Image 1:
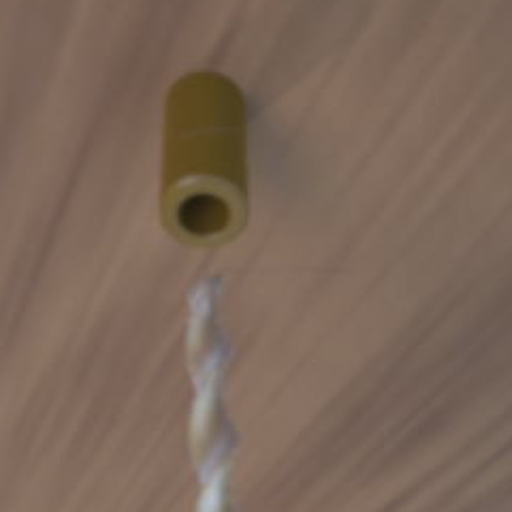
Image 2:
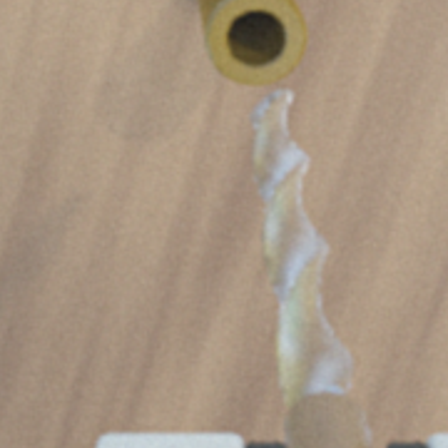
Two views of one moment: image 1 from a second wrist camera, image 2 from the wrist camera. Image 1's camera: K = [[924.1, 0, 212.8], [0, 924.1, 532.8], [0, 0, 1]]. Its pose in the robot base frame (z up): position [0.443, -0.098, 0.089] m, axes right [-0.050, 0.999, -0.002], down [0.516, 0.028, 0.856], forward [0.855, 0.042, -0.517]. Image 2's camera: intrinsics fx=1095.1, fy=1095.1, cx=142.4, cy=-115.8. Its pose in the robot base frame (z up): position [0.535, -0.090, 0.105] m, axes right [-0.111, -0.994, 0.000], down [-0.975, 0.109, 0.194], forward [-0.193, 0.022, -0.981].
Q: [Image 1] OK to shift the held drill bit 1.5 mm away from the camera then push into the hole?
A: No. Tilt the held drill bit's rear end 3 deg left and 5 deg away from the camera, pivoting on its leading end. Then make that move, and slide it straight in.

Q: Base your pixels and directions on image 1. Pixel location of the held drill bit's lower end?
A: [205, 285]

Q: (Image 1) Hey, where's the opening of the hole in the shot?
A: [203, 216]

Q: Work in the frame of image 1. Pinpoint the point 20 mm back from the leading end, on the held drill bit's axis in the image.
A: [215, 456]

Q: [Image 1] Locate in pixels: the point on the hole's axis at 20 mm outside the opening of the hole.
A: [201, 375]

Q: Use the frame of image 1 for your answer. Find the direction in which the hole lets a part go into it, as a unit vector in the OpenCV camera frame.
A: [0.00, -0.86, 0.52]

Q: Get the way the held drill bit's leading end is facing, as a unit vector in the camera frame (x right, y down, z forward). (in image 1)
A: [-0.04, -0.81, 0.59]

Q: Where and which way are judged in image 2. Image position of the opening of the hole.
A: [256, 38]

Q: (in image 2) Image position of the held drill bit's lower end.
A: [271, 106]

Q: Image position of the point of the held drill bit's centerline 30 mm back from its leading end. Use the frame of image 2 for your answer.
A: [320, 398]

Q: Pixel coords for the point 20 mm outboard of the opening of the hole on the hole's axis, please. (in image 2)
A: [287, 138]

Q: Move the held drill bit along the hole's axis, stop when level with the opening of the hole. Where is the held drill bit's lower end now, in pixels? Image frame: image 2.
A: [256, 56]

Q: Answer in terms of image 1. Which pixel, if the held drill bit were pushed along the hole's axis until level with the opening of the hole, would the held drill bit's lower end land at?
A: [206, 203]

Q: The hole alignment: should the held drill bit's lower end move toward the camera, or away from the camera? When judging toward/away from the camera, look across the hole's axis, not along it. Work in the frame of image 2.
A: Toward

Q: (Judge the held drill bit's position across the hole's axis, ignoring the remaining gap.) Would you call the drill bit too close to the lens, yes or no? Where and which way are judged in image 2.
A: No
